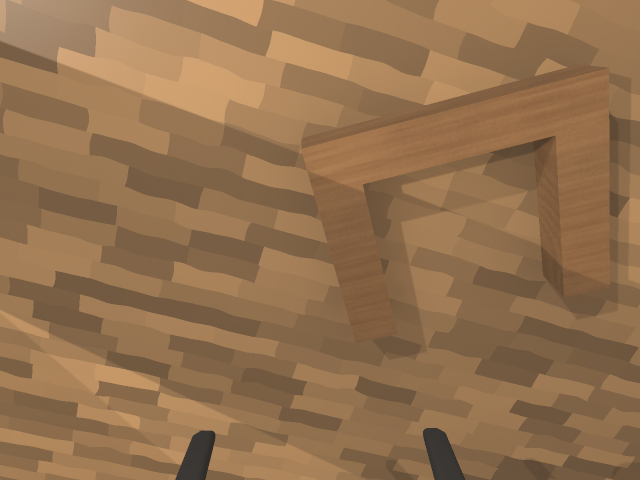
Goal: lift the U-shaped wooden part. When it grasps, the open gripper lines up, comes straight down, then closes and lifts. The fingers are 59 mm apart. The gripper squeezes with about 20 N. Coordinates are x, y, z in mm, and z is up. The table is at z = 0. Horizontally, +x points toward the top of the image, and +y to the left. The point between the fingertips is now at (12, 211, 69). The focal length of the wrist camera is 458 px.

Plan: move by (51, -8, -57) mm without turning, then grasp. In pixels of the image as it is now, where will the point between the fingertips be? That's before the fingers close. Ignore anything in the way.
(339, 197)

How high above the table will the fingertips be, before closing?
12 mm

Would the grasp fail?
No

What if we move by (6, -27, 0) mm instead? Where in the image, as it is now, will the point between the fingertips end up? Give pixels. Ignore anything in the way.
(417, 416)

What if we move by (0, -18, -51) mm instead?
(366, 328)
